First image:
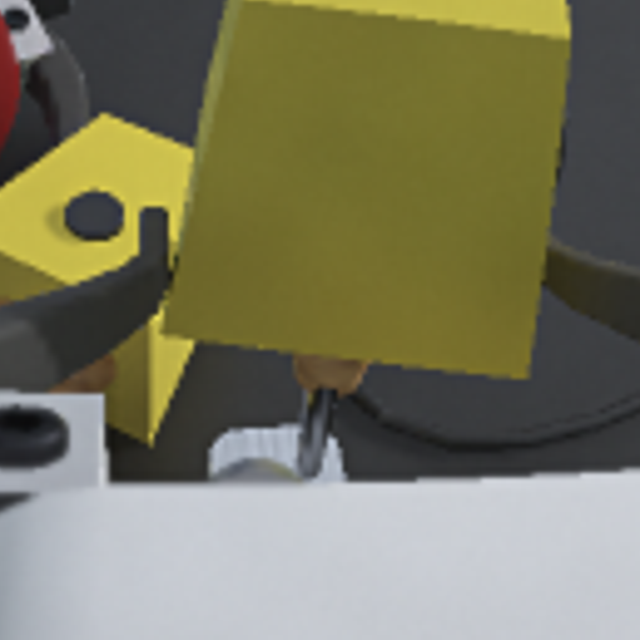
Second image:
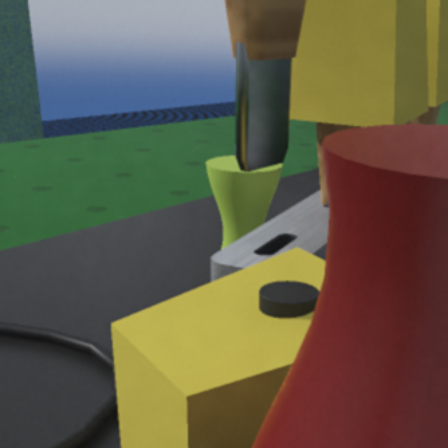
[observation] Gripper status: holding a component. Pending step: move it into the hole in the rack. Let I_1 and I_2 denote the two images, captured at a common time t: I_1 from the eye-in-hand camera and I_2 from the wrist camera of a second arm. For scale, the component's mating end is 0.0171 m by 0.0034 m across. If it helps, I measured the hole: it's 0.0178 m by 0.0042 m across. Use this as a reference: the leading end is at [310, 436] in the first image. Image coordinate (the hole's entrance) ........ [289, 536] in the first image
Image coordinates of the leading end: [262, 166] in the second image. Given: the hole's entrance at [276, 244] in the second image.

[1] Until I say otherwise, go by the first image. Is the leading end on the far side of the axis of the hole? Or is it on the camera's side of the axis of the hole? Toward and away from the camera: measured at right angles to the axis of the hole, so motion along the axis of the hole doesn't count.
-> far side

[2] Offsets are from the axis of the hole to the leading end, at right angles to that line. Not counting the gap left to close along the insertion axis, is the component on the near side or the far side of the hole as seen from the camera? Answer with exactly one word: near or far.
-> far

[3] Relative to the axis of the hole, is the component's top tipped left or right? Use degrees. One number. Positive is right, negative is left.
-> 0

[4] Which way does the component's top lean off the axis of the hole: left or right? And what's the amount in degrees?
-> 0 deg

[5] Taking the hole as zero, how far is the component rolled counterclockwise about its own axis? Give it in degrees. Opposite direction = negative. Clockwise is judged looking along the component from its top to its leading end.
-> -13

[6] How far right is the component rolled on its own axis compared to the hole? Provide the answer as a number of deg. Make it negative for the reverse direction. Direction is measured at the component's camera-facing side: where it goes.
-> -13

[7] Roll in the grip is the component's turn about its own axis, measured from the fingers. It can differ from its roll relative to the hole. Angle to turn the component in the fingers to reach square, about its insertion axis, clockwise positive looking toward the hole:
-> -9°

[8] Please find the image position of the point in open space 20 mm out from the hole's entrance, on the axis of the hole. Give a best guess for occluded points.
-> [304, 470]

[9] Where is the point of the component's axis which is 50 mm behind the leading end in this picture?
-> [360, 192]

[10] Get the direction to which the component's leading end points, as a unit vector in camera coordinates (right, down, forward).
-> [0.00, 0.67, 0.74]

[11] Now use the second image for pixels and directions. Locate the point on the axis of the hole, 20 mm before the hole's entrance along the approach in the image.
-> [279, 158]

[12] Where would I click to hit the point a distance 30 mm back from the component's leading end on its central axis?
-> [266, 14]

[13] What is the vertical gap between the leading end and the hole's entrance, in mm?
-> 19 mm

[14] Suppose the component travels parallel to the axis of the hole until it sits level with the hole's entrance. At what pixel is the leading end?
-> [260, 249]

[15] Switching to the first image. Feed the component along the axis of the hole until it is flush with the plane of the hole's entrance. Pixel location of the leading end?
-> [295, 501]

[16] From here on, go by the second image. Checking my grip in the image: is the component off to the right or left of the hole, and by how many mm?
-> Left, 4 mm

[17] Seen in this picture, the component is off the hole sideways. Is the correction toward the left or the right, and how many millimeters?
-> Toward the right, 4 mm
